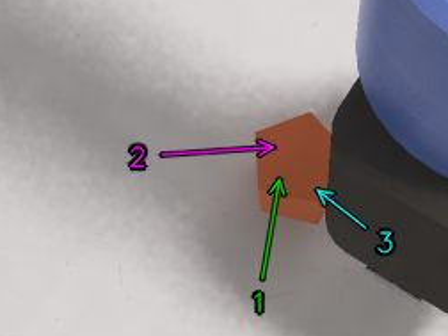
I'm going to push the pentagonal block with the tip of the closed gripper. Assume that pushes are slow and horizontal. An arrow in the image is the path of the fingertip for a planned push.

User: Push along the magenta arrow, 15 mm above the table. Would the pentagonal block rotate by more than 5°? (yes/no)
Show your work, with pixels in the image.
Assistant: The push goes from [161, 154] to [272, 147].
In the image, it goes mostly right.
The center of mass is at [298, 169].
The push's line passes above the center of mass.
Pushing right, above the center of mass, turns it clockwise.
Answer: yes
